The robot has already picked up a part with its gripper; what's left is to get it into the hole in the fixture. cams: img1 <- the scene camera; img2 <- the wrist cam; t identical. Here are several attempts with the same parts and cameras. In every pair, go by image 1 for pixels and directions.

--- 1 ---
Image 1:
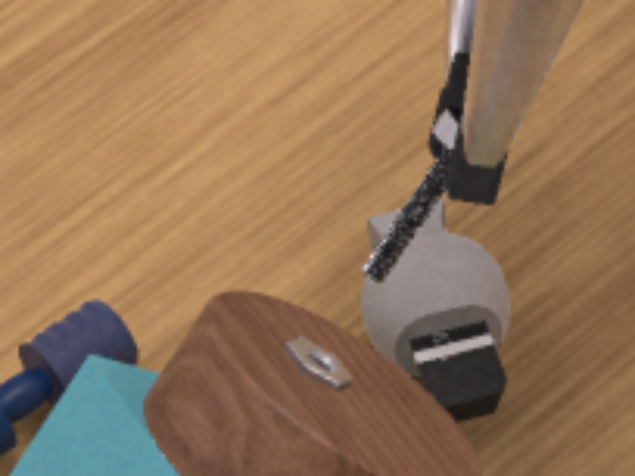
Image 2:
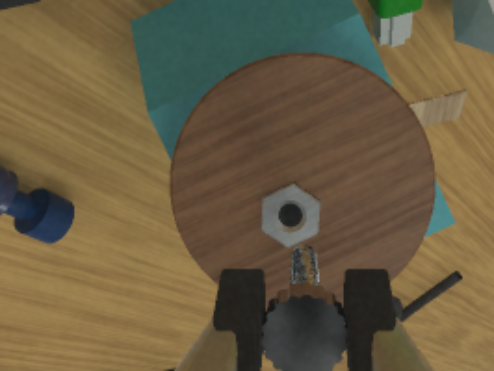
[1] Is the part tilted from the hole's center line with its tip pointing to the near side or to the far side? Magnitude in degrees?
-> 0.0 deg

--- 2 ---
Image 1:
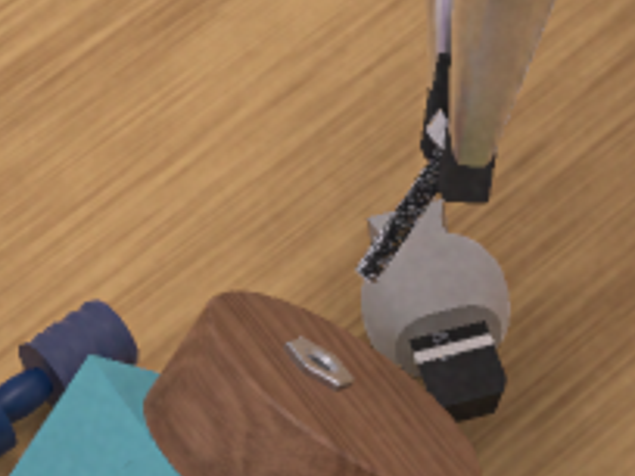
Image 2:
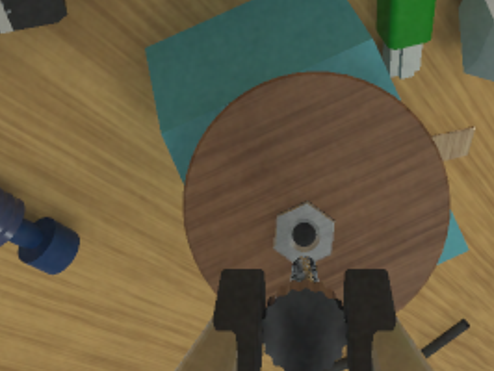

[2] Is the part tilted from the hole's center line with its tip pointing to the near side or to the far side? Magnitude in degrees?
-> 0.0 deg
